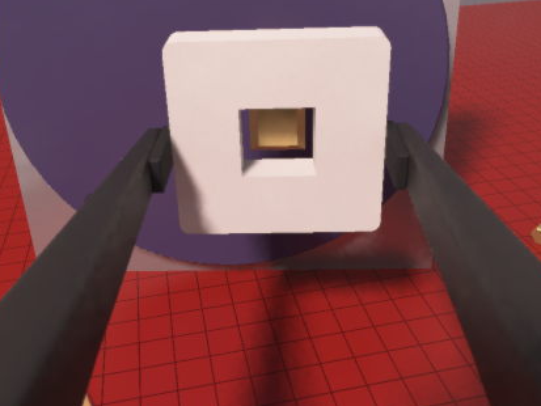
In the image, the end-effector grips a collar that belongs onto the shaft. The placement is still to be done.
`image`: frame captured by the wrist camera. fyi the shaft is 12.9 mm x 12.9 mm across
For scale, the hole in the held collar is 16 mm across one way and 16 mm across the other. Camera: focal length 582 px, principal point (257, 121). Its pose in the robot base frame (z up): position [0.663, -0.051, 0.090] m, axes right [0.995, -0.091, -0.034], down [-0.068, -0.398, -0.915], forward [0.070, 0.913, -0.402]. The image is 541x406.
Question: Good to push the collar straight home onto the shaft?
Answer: Yes. It's lined up and straight, so push it straight on.
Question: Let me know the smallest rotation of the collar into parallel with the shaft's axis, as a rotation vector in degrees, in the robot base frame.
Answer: [0, 0, 0]
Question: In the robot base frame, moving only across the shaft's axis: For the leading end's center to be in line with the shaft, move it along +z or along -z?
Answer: -z
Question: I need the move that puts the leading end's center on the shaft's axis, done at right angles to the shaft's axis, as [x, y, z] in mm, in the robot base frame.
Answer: [0.0, 0.0, -1.0]
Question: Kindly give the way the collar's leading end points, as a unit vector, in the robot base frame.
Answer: [0.11, 0.99, 0.00]
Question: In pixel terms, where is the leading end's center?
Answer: (277, 127)
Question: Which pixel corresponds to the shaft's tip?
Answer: (277, 128)
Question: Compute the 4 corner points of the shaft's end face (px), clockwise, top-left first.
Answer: (257, 110), (296, 110), (297, 145), (258, 146)
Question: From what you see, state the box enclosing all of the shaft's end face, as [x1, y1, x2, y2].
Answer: [257, 110, 297, 146]
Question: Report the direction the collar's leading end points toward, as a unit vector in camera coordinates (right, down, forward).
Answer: [0.02, -0.40, 0.91]
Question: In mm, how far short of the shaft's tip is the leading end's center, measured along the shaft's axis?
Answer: 1.7 mm
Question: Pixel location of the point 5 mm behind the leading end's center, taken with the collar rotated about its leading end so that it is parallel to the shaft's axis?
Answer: (277, 136)
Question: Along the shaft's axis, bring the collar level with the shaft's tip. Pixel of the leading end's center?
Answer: (277, 124)
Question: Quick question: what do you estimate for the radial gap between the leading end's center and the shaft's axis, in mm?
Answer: 1.0 mm
